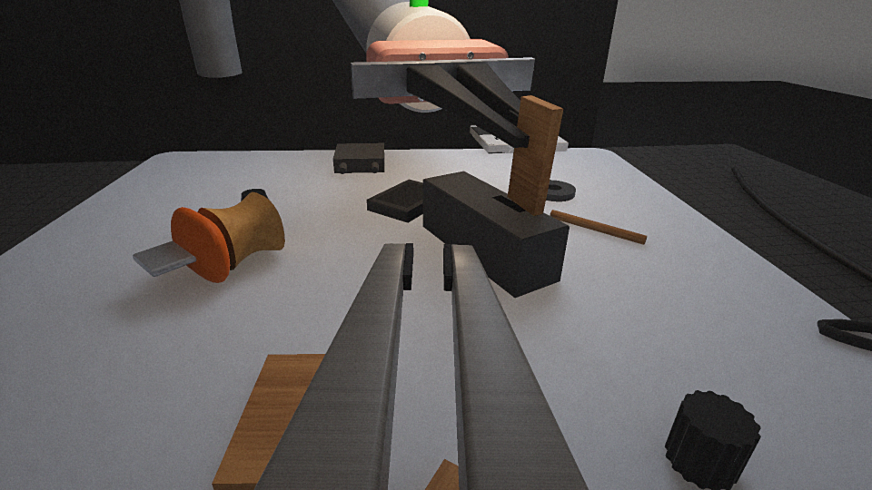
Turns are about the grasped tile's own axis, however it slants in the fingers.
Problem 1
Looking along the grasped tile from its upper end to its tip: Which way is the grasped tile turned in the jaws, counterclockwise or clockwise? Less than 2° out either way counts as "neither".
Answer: Counterclockwise
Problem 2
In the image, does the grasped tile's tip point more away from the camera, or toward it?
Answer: Away
